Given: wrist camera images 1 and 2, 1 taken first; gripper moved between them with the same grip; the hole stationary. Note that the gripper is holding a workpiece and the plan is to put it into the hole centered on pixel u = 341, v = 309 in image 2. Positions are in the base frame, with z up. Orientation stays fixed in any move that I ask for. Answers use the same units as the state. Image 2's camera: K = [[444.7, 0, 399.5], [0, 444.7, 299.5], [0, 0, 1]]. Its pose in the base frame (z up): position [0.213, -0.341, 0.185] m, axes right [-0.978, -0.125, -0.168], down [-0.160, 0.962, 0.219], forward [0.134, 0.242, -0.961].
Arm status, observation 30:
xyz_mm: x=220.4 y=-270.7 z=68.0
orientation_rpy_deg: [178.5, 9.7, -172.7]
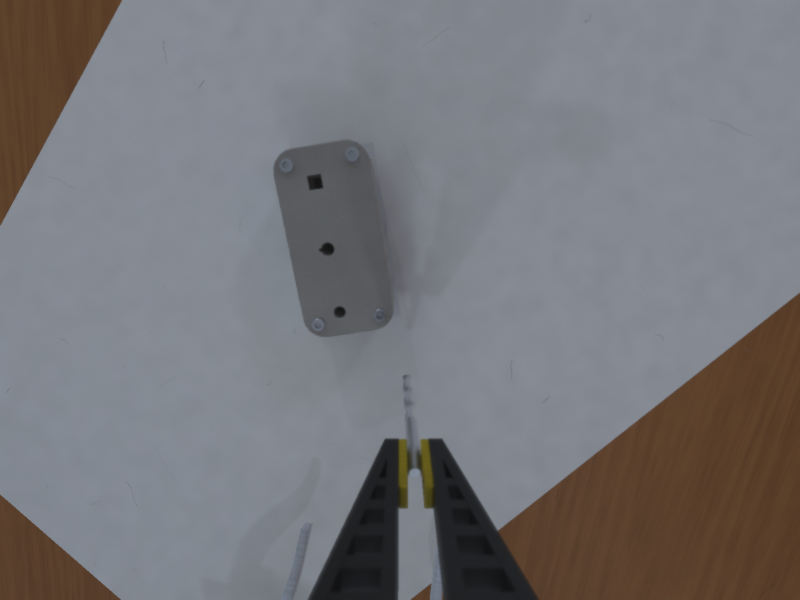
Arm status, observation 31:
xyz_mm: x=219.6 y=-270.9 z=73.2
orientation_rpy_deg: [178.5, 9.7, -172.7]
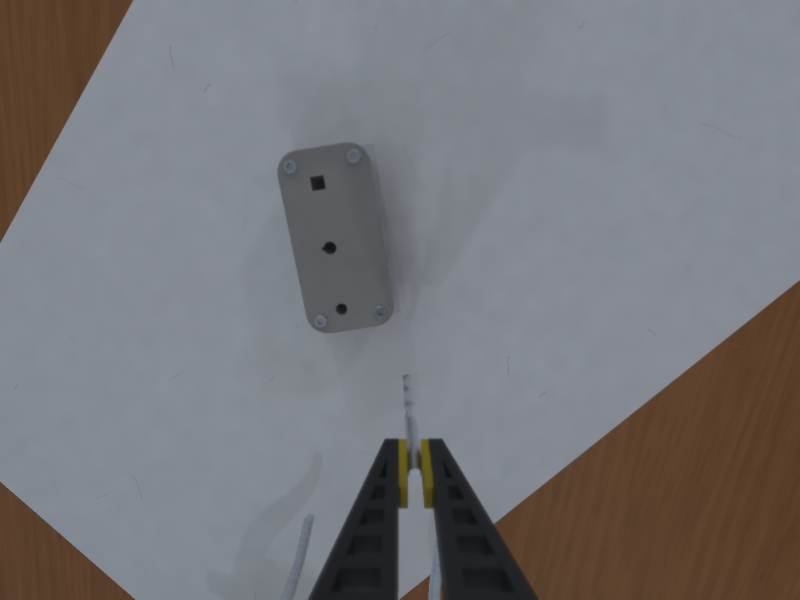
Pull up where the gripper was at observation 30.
x=220.4 y=-270.7 z=68.0
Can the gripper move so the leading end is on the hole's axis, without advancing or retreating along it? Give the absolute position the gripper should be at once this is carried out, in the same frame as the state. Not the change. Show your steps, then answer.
Now at x=219.6 y=-270.9 z=73.2
Move by x=27.5 y=-20.8 z=3.5
x: 219.6 + 27.5 = 247.1
y: -270.9 - 20.8 = -291.7
z: 73.2 + 3.5 = 76.7
So: x=247.1 y=-291.7 z=76.7
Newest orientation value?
[178.5, 9.7, -172.7]
